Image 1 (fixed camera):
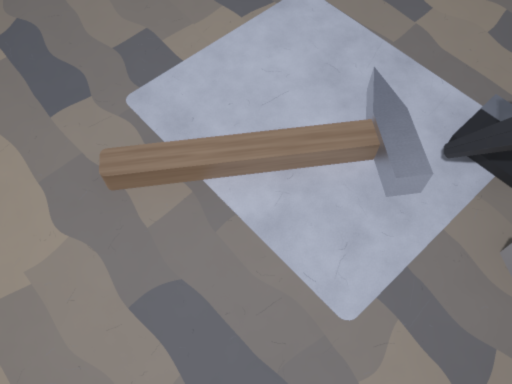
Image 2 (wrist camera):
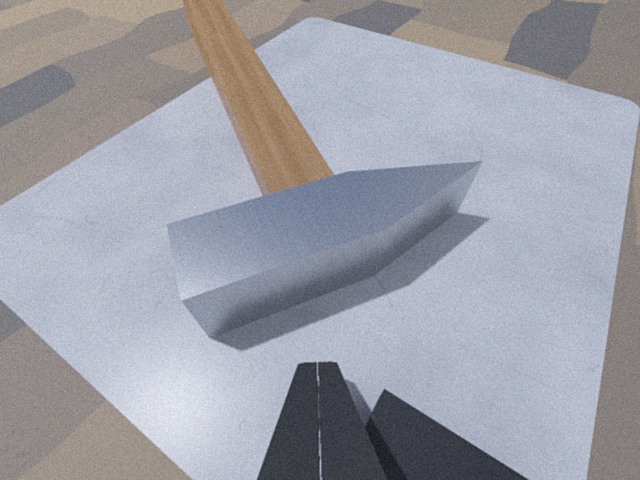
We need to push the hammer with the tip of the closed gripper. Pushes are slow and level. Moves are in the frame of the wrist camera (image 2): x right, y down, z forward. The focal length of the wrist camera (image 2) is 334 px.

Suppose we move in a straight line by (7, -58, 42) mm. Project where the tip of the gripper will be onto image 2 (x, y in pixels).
(334, 203)

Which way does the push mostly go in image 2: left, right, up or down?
up

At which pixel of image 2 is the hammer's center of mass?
(302, 213)

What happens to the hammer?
It slides, and turns counterclockwise by about 10° (seen from above).

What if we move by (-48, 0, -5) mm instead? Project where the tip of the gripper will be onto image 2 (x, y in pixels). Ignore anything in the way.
(160, 375)

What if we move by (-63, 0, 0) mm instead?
(120, 369)

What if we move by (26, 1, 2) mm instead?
(397, 368)
